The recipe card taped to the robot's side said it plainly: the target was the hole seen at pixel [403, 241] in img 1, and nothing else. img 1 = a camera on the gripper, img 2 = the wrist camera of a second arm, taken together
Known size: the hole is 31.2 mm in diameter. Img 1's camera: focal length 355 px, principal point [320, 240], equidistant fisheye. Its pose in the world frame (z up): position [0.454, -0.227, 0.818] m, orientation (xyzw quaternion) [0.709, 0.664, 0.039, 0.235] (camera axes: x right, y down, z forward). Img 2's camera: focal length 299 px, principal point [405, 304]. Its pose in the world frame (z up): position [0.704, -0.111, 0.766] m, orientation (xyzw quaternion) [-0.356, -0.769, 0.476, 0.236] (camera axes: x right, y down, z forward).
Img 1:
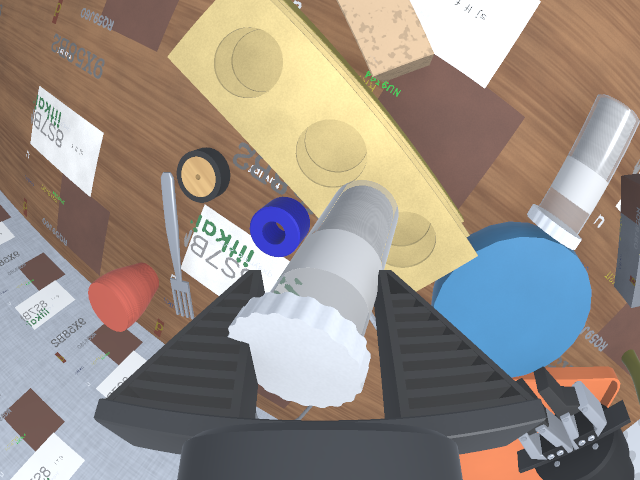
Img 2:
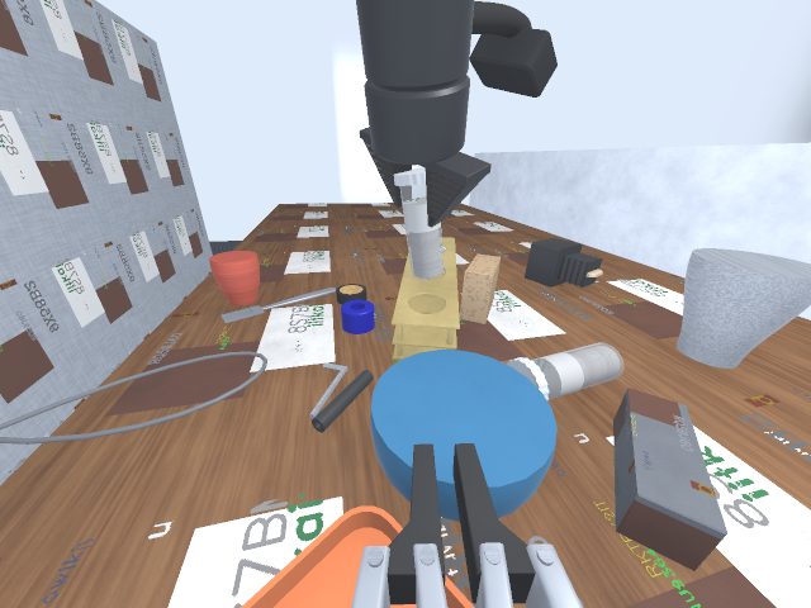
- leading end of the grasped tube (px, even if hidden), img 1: [365, 210]
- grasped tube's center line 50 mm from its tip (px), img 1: [331, 283]
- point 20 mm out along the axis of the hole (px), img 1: [406, 264]
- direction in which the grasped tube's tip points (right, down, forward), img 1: [0.31, -0.52, 0.80]
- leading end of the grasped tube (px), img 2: [428, 273]
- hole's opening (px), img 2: [427, 302]
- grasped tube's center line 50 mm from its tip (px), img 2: [422, 216]
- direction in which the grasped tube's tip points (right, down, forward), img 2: [0.13, 0.86, 0.49]
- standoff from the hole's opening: 11.6 mm
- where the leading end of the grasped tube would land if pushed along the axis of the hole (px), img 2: [427, 284]
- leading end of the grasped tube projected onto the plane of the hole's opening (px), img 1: [366, 199]
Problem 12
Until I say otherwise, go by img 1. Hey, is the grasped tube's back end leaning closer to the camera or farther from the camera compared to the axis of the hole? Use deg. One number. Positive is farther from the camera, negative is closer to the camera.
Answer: 1
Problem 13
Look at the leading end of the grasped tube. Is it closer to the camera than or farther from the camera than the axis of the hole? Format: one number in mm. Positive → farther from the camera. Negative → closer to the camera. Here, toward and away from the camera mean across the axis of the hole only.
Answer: -22.2
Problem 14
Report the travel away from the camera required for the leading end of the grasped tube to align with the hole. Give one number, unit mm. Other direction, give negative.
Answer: 22.2
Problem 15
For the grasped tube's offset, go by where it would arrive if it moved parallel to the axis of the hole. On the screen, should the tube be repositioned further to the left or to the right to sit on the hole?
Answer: It should be repositioned further to the right.
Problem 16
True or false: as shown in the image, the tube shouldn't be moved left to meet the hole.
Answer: True
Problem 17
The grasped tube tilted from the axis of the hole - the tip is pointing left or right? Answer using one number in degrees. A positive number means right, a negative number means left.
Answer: 10
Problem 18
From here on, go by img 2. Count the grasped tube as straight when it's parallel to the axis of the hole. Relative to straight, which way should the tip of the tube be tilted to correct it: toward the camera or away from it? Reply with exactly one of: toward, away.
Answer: away
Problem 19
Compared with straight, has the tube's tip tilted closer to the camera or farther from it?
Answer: Closer to the camera.
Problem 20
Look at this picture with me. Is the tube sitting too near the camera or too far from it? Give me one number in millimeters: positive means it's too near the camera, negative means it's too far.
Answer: -28.0 mm
